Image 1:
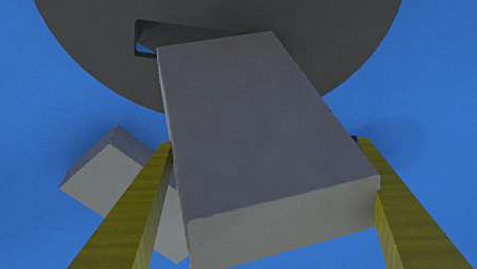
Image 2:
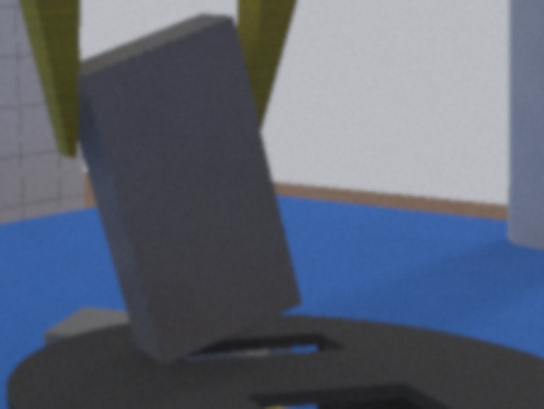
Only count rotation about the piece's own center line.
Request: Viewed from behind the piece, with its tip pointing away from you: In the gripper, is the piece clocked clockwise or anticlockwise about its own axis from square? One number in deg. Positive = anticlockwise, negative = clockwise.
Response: 1
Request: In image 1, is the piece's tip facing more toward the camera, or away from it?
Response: away
